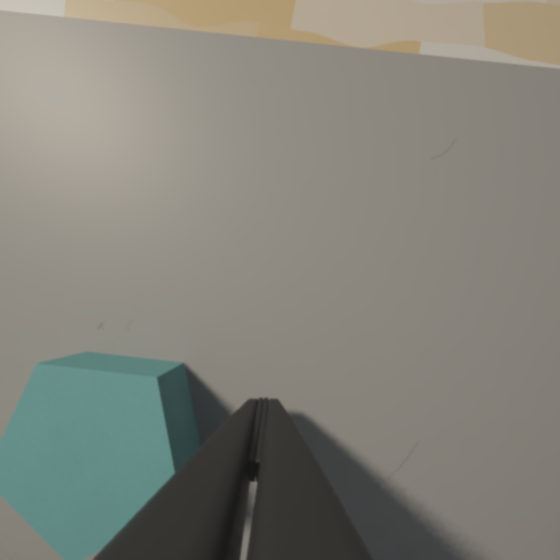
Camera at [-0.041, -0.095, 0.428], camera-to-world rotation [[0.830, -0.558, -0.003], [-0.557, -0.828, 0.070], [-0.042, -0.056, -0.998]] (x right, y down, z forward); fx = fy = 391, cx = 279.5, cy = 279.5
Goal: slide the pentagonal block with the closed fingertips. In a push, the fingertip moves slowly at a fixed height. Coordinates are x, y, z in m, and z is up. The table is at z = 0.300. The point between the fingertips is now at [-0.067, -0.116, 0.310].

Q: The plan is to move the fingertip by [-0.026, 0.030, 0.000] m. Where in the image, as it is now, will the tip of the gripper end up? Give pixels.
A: [139, 369]

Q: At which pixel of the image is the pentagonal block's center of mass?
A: [108, 440]

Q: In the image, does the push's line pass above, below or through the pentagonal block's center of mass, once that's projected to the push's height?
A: Above it

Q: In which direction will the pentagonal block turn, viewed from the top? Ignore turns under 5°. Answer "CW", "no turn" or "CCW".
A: CCW
